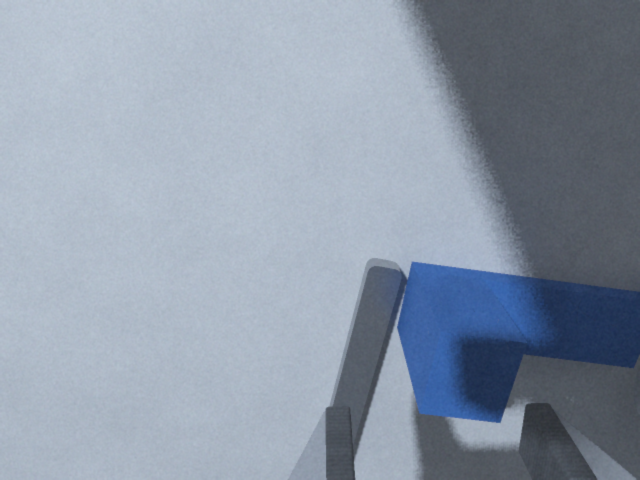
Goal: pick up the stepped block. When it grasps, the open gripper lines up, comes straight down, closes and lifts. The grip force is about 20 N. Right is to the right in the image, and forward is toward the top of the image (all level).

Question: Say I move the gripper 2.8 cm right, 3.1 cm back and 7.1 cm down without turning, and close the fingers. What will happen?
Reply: It's held firmly, and lifts cleanly.

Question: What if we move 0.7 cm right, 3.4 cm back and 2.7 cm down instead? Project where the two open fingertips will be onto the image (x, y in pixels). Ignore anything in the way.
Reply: (362, 449) and (500, 447)

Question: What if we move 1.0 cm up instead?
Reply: (351, 453) and (533, 450)

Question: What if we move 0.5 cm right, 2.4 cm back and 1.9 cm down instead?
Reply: (358, 446) and (505, 444)

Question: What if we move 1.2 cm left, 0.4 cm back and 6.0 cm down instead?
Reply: (317, 340) and (442, 338)

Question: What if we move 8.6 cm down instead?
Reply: (341, 304) and (455, 301)

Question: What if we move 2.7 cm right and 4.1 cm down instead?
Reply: (412, 358) and (550, 355)

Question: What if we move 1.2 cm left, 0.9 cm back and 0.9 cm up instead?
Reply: (311, 474) and (487, 471)
